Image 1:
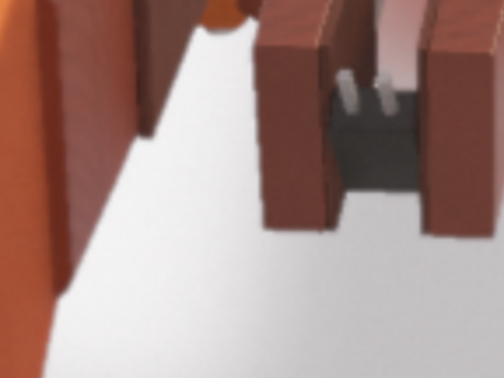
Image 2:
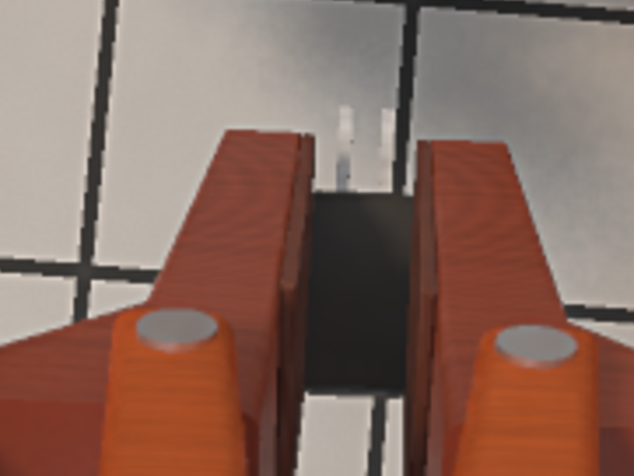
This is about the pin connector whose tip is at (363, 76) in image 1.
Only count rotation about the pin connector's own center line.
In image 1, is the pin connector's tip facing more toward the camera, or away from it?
toward
